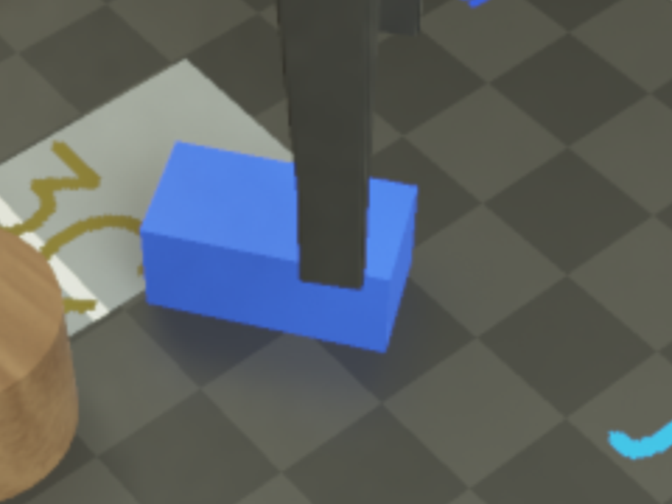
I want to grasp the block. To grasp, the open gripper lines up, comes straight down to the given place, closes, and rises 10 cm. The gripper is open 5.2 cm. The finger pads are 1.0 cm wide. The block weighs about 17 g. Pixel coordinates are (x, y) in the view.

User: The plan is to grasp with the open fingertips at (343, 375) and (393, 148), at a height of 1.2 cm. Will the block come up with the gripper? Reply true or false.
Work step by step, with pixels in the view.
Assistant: Way in: clear.
The fingers overlap it by 0.8 cm from their tips.
Width at the pads: 2.1 cm
Once gripped, the pads press on it head-on.
Weight: about 17 g
Center of mass: (279, 245), 1.6 cm horizontally from the middle of where it's gripped
The pads can hold that.
Answer: true
